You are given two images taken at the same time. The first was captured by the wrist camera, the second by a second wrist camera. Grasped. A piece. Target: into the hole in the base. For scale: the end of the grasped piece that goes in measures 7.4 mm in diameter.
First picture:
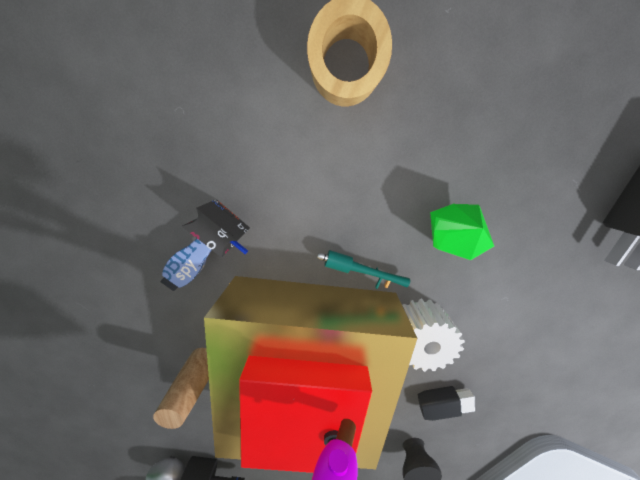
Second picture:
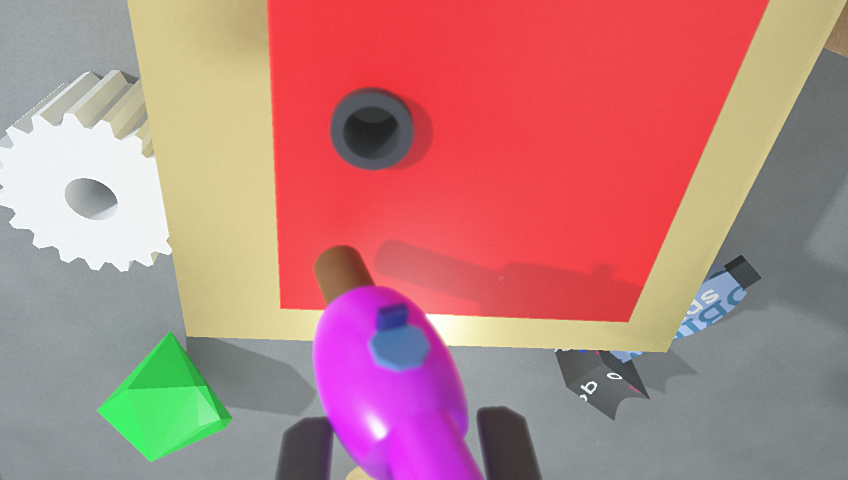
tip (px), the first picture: [348, 424]

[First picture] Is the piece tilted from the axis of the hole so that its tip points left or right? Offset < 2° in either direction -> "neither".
right

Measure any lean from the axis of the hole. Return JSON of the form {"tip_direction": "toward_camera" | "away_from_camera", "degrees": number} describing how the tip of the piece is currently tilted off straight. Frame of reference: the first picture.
{"tip_direction": "away_from_camera", "degrees": 6.7}

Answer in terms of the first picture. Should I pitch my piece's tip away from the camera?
No.
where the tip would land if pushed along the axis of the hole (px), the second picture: [338, 250]
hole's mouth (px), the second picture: [371, 133]
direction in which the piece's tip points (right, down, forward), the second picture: [-0.39, -0.61, 0.69]

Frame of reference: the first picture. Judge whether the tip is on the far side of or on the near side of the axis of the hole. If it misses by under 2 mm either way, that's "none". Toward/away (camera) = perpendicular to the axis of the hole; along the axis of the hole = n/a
near side
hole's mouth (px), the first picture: [334, 442]
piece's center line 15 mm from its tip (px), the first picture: [339, 459]

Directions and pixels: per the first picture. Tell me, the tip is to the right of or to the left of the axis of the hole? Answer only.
right

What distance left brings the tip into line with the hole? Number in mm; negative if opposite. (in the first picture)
7.2
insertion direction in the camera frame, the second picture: [-0.06, -0.59, 0.81]
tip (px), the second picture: [337, 263]
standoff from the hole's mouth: 3.3 mm
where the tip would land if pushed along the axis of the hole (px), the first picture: [348, 417]
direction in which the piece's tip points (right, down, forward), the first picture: [0.33, -0.24, 0.91]
